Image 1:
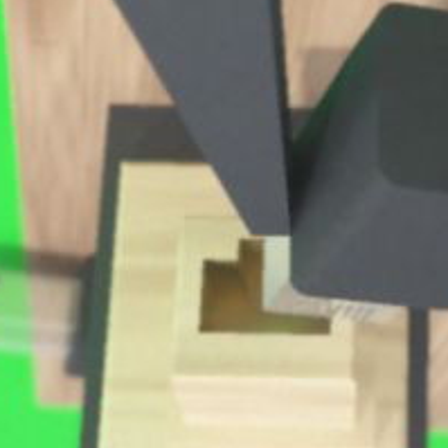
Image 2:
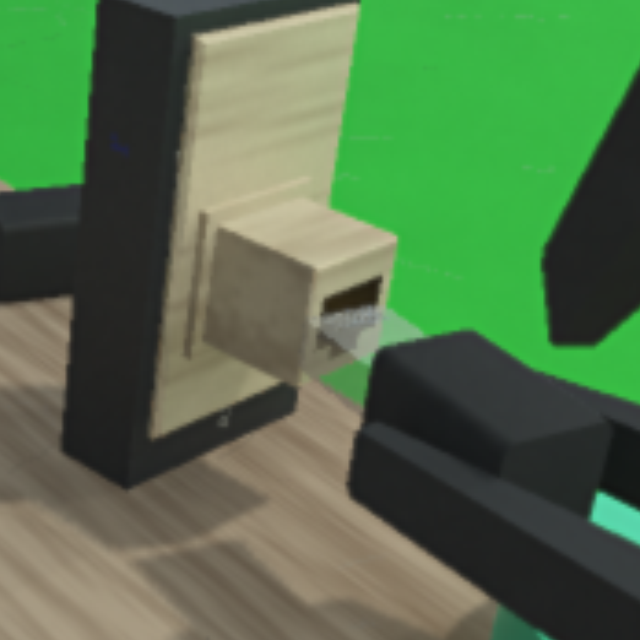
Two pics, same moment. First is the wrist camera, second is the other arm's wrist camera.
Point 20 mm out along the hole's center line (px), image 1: (254, 213)
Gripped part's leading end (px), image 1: (324, 283)
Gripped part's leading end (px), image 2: (339, 334)
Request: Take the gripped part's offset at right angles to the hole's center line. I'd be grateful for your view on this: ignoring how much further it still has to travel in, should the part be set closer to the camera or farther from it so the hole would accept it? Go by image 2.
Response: farther
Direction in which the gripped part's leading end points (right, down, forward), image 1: [-0.30, 0.34, 0.89]
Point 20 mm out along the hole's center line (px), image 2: (483, 372)
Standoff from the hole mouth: 2.7 mm
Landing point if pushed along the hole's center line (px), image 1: (324, 294)
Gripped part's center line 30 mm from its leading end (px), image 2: (498, 453)
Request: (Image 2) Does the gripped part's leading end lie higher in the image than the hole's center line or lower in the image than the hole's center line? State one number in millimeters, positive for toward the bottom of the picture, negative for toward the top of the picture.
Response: 3.0
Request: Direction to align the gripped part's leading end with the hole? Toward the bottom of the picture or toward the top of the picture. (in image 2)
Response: Up
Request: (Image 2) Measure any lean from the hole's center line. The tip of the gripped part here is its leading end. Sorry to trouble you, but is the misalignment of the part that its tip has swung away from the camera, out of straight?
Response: Yes
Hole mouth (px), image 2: (349, 312)
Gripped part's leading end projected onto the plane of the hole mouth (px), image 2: (322, 326)
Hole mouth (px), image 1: (266, 297)
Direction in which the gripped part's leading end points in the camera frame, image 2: [-0.47, -0.45, 0.76]
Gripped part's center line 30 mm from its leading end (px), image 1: (438, 150)
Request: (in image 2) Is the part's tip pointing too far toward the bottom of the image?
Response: No
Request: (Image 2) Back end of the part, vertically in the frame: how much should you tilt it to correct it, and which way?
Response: 8°, up
